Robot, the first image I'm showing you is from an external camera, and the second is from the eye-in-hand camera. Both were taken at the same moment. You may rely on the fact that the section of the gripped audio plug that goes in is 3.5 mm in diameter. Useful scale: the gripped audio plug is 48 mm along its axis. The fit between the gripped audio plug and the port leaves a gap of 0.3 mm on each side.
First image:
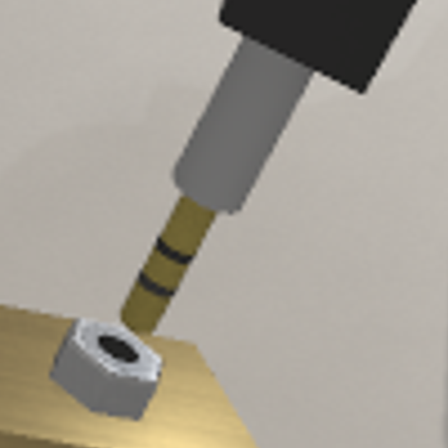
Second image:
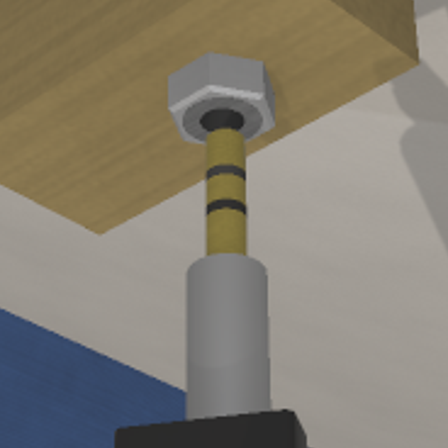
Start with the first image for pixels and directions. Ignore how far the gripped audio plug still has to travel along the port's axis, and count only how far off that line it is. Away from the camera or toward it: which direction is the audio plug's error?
Away from the camera.

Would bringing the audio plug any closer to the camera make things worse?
No
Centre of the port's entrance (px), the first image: (117, 349)
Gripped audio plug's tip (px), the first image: (134, 326)
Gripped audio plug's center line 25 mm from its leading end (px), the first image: (265, 79)
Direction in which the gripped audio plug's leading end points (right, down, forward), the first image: [-0.40, 0.69, 0.61]
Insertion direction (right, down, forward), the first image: [-0.40, 0.69, 0.61]
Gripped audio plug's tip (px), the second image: (225, 135)
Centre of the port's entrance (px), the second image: (222, 121)
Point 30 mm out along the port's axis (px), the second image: (225, 431)
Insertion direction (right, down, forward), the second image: [0.00, -0.82, 0.57]
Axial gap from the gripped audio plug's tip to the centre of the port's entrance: 2.2 mm
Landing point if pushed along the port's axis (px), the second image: (224, 115)
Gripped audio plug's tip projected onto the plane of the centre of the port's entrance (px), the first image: (123, 347)
